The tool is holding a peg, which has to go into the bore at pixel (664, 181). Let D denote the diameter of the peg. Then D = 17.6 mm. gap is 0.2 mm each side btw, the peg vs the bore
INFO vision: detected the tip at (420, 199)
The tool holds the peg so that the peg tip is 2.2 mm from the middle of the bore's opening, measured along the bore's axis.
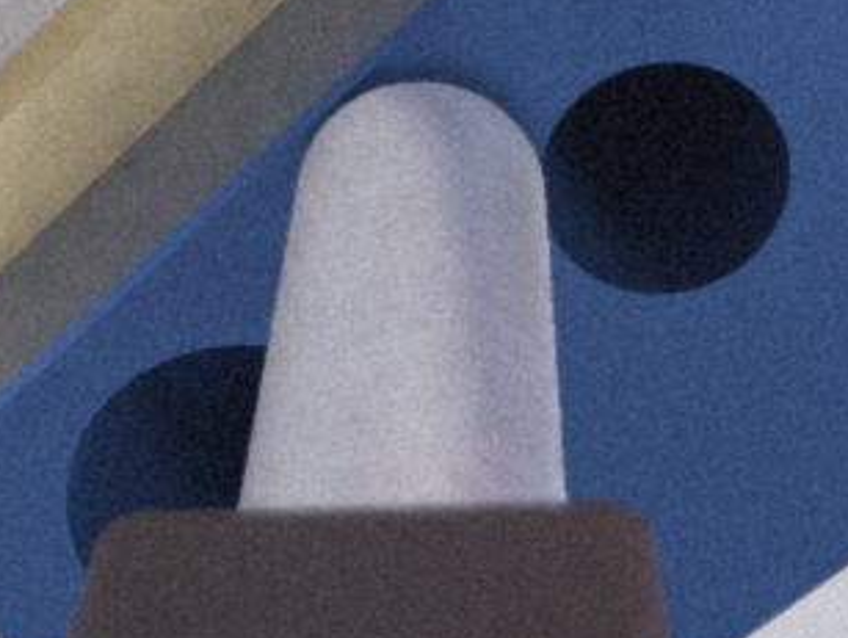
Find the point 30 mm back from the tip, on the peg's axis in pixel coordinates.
(409, 401)
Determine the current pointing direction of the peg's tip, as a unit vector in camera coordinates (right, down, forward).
[0.04, -0.52, 0.85]
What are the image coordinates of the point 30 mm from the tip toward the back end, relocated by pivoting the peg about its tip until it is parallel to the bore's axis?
(409, 401)
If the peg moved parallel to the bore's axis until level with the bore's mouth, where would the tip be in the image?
(421, 187)
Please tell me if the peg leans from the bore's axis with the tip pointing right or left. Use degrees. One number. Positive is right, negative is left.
0
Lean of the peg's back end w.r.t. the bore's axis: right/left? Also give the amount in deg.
0°
